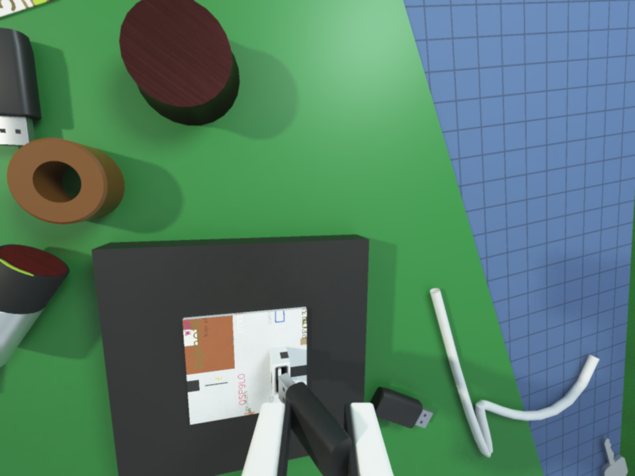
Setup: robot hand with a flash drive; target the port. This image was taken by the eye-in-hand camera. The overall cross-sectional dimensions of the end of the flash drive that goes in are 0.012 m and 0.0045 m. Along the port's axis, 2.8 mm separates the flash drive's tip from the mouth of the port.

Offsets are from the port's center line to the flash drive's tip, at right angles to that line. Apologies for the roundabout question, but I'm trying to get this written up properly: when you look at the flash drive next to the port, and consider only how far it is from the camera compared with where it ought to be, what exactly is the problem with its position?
It's too far from the camera
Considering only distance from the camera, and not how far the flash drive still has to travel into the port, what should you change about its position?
Move it closer to the camera
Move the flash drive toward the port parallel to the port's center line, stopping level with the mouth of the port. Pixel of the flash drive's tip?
(281, 381)
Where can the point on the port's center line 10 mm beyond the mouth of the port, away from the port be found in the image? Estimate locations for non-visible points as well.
(284, 393)
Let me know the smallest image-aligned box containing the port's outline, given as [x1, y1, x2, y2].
[275, 366, 287, 392]
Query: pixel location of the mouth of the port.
(281, 379)
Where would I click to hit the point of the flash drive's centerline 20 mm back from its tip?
(304, 413)
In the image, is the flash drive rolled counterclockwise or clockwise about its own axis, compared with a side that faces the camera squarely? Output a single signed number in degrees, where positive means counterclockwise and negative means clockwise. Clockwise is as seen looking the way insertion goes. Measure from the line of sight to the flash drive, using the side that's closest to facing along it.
-30
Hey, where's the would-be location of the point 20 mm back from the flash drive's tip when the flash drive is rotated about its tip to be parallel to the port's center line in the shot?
(288, 416)
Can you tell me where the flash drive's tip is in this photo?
(282, 385)
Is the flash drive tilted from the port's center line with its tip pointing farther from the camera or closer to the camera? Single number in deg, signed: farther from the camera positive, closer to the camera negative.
-6
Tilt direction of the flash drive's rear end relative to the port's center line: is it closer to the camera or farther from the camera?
farther
